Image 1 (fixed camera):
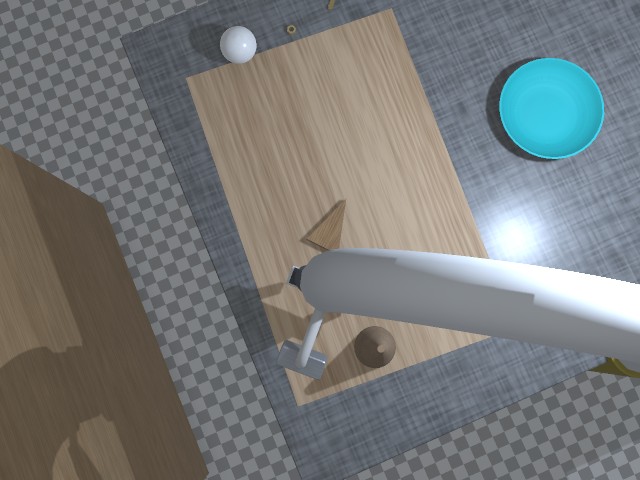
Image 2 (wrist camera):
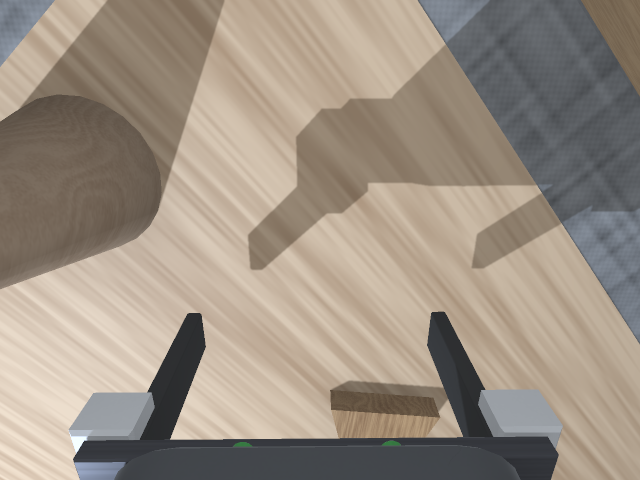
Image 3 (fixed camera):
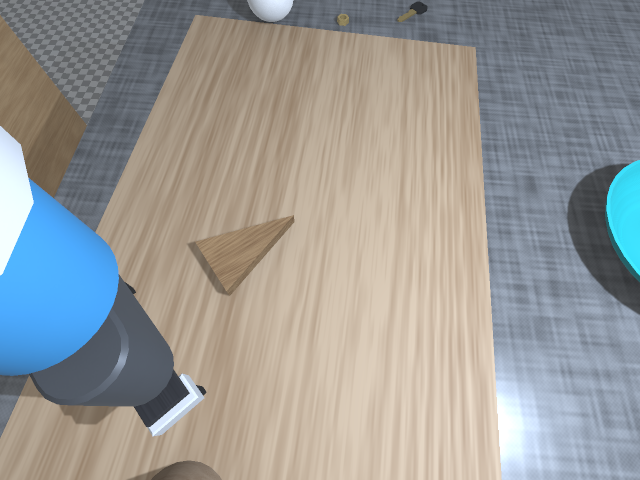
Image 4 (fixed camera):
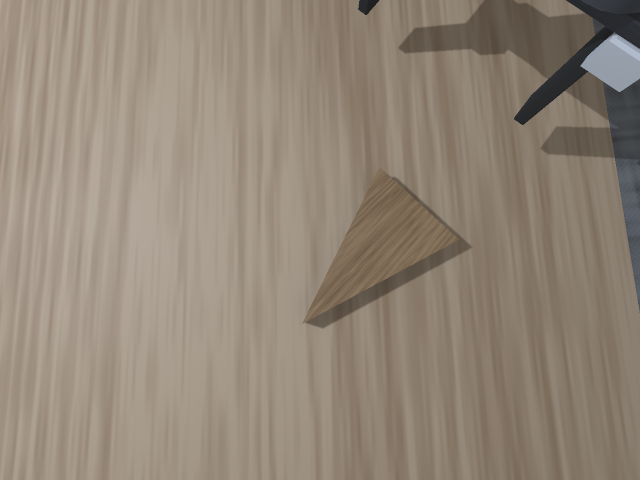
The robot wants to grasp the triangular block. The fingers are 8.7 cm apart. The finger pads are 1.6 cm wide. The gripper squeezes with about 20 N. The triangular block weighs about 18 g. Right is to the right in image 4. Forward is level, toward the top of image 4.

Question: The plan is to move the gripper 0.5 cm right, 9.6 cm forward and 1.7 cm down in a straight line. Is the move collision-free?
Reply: No
